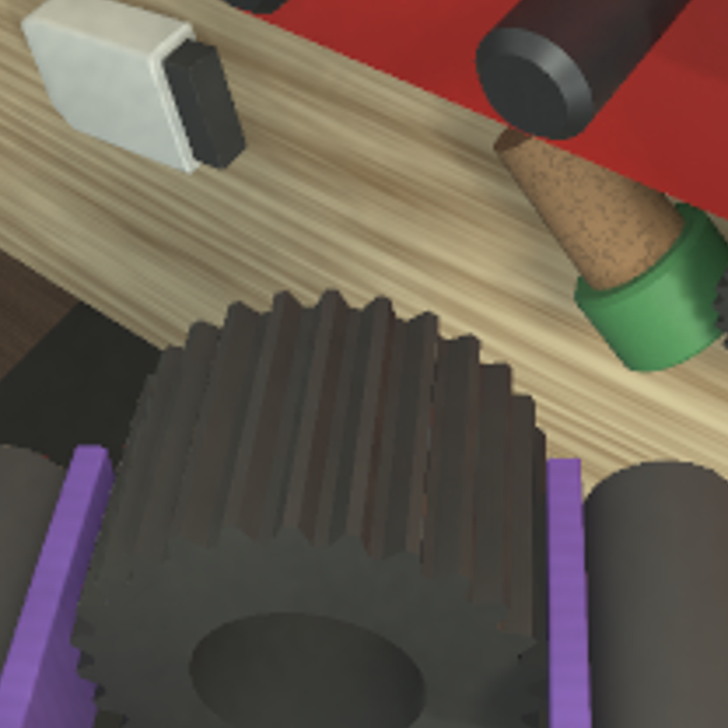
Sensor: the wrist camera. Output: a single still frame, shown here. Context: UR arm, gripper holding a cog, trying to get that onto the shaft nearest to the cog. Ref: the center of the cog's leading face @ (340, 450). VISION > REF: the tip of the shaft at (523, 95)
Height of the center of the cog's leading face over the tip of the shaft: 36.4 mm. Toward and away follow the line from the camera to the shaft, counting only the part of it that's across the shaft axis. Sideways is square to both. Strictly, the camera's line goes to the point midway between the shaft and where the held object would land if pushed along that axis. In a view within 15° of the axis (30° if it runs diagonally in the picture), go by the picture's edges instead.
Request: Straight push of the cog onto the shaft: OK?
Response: Not yet. Swing the cog's rear end 20° left and 26° to the far side, pivoting on its leading end. Shift the cog 8 mm left and 2 mm to the near side. Then push it straight on.
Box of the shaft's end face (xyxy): [480, 53, 567, 136]
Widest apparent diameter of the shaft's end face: 101 px
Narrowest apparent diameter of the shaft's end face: 64 px
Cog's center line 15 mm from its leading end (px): (318, 600)
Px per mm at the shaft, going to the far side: 7.1
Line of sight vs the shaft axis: 51°
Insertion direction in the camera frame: [0.51, -0.58, 0.64]
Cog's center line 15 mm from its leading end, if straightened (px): (220, 594)
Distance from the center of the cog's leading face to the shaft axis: 8 mm
